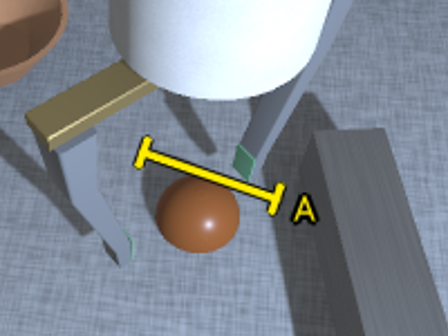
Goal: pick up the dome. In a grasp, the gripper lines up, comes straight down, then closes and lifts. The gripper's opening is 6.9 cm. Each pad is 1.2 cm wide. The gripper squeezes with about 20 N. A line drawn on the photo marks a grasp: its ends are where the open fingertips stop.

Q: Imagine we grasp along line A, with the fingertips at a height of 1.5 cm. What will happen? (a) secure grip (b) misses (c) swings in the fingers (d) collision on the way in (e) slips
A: e
